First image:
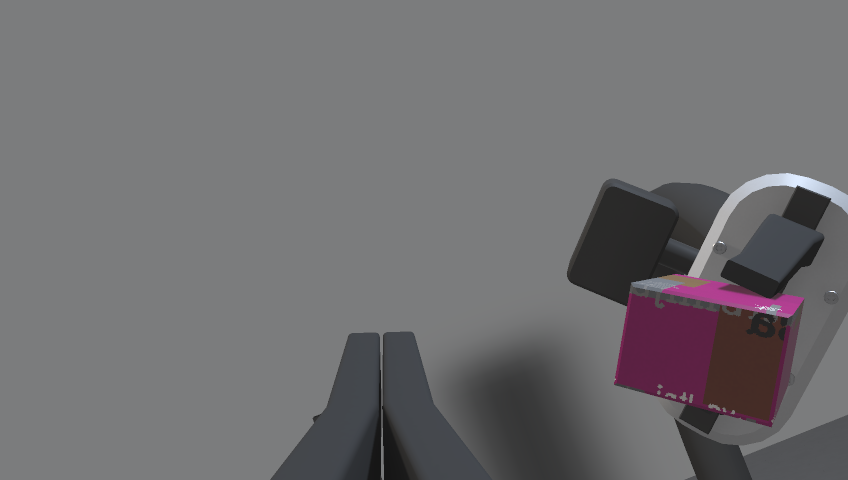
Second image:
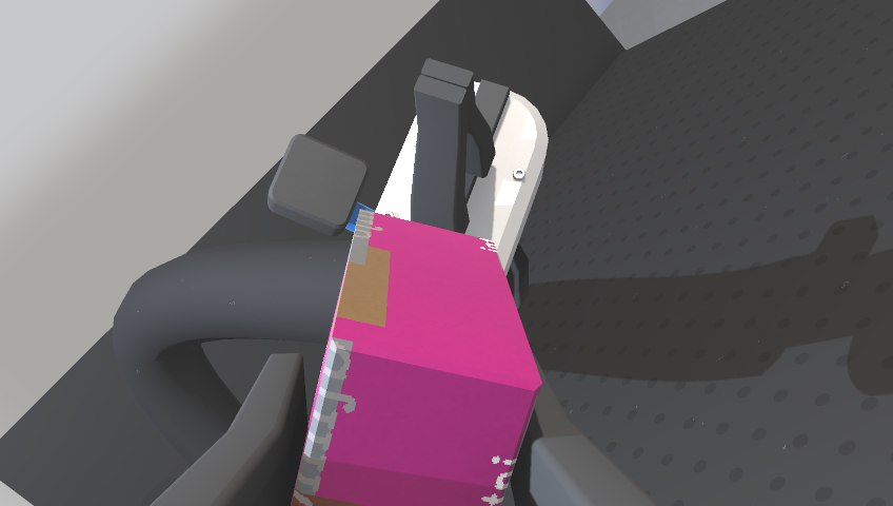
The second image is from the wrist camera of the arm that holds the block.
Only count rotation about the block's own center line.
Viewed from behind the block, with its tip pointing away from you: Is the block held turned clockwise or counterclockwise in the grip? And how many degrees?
15° clockwise
